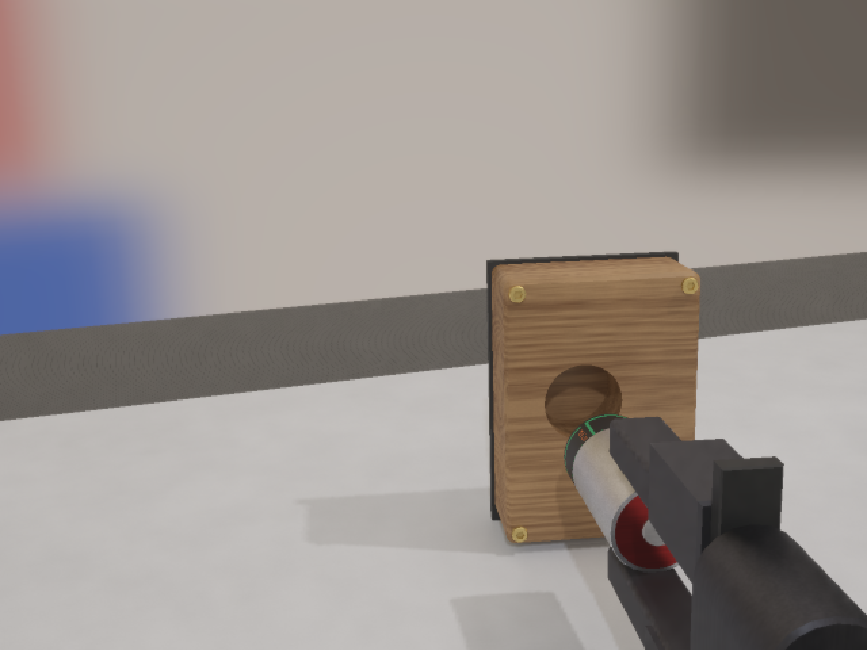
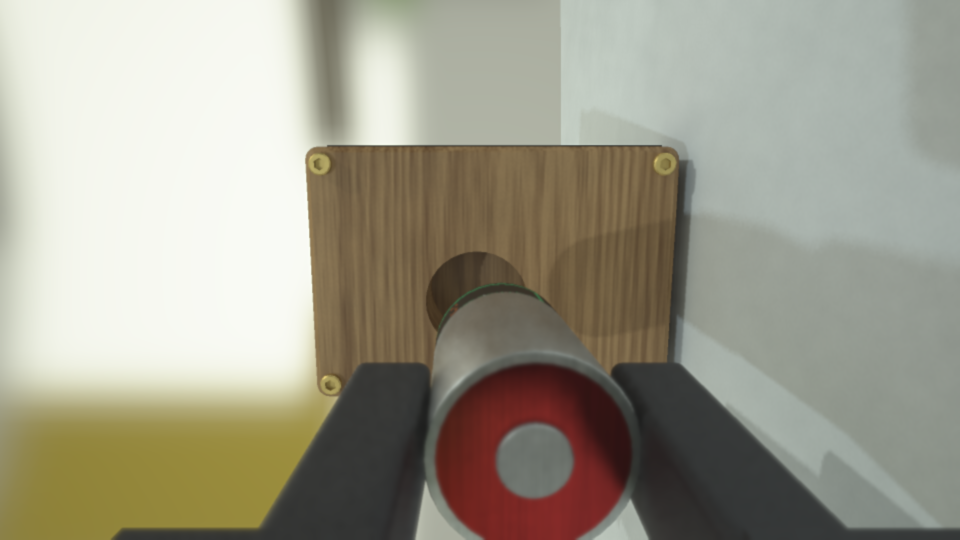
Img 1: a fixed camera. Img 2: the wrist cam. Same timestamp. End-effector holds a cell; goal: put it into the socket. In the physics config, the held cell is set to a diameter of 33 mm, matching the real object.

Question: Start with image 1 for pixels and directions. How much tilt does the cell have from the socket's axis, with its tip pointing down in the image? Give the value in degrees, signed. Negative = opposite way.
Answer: -3

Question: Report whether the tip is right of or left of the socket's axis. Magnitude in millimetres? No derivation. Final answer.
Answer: Left, 1 mm

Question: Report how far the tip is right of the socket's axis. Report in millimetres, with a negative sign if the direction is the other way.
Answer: -1

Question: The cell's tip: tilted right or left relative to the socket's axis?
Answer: Left

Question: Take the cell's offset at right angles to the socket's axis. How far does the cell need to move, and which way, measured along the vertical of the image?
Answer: 6 mm toward the top
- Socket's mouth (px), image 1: (583,402)
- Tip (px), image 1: (605,453)
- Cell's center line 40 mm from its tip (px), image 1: (638,500)
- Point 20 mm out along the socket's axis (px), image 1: (594,418)
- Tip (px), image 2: (500,346)
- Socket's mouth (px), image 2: (476,301)
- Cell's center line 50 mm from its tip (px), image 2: (525,427)
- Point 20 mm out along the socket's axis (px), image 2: (476,318)
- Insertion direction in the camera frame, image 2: [0.00, -0.18, 0.98]
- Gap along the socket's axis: 42 mm
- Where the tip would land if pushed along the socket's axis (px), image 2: (495,306)
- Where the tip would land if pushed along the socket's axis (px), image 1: (580,416)
